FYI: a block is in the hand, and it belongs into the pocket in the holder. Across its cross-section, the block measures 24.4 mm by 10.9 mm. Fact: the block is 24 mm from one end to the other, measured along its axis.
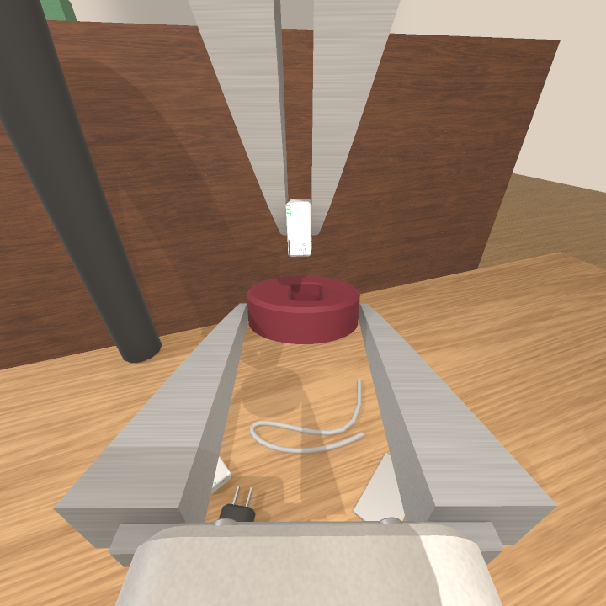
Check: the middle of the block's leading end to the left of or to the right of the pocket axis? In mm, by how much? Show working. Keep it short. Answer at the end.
Leading end at [300, 250], pocket at [306, 290]
Gap along the axis ≈ 20.8 mm
Pushed straight in, it lands at [300, 290]
Its miss has a component of 6.0 px to the left
Scale that way ≈ 1.91 px/mm
Offset = 6.0 / 1.91 = 3.1 mm
Answer: Left, 3.1 mm
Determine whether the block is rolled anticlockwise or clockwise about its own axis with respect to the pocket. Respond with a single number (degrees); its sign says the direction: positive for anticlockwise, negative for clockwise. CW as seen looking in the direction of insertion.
-2
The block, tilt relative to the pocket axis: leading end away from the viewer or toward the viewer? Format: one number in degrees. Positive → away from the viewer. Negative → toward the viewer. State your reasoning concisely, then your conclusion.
If it were straight, the block would be seen about 80° from end-on
It's seen about 77° from end-on
Its rear end leans 80 - 77 = 3° toward the viewer, so its leading end points away from the viewer
Answer: +3
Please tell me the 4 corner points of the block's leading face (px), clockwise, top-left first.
[293, 245], [310, 245], [309, 256], [290, 256]
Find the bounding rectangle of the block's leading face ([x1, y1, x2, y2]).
[290, 245, 310, 256]
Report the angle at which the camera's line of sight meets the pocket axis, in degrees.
73°
